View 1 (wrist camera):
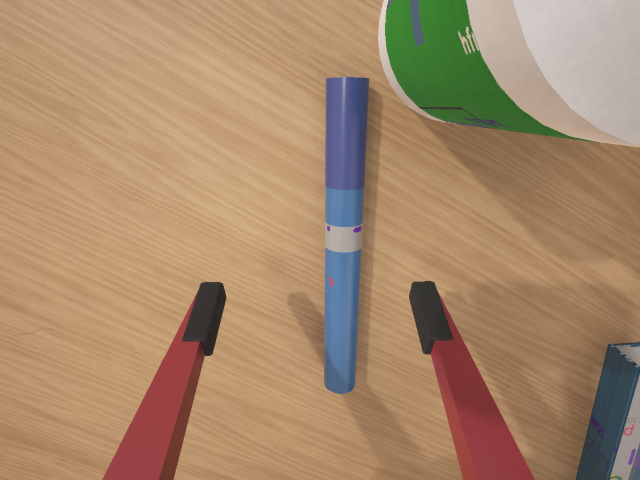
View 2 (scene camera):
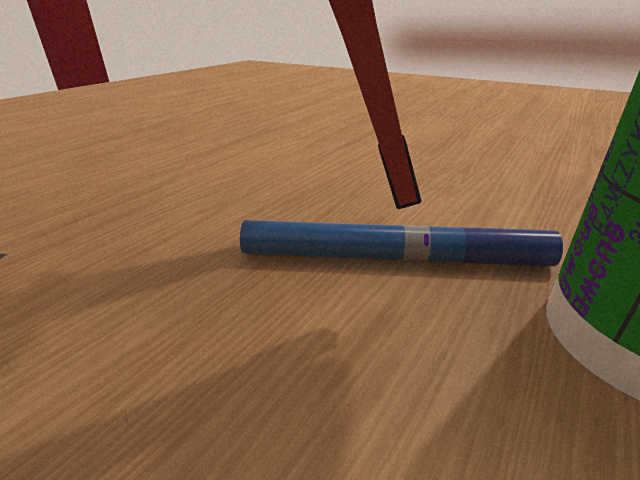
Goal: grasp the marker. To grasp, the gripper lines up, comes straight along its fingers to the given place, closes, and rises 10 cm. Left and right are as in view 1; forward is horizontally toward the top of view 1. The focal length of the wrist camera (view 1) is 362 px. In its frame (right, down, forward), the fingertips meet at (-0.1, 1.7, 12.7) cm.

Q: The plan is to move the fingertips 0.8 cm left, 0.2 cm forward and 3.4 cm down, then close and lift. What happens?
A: It's held firmly, and lifts cleanly.

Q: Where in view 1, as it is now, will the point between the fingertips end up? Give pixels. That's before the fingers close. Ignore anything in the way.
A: (299, 248)

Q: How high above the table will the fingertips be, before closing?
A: 0.7 cm

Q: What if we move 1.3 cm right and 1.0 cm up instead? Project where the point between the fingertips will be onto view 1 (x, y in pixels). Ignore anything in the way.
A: (356, 303)

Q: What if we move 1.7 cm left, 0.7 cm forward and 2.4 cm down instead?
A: (276, 246)

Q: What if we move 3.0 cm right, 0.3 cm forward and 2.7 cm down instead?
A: (389, 253)
